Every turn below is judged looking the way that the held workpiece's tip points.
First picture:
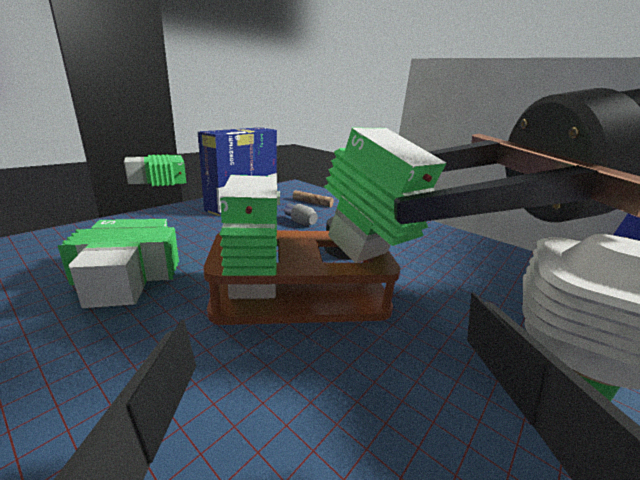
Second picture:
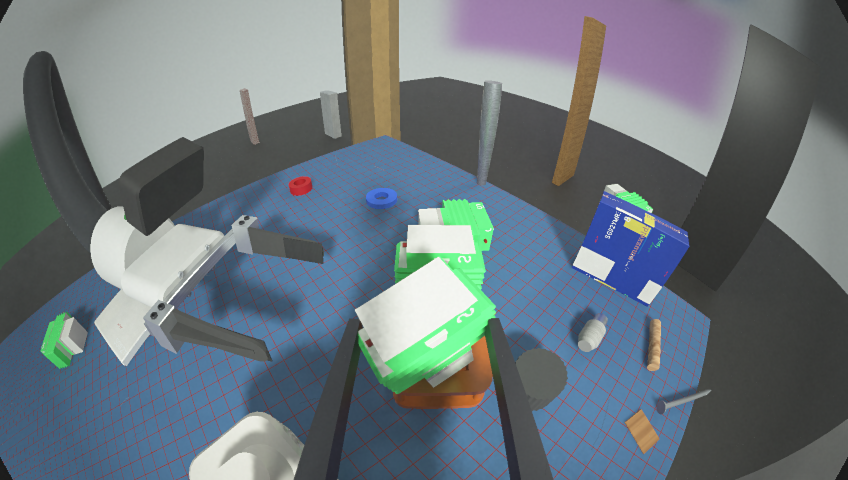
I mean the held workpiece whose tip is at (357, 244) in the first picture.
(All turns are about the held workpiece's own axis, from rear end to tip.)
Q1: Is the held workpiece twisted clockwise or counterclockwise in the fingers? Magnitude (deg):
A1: Counterclockwise, 31.9 degrees

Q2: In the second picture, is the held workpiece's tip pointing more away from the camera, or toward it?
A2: Away
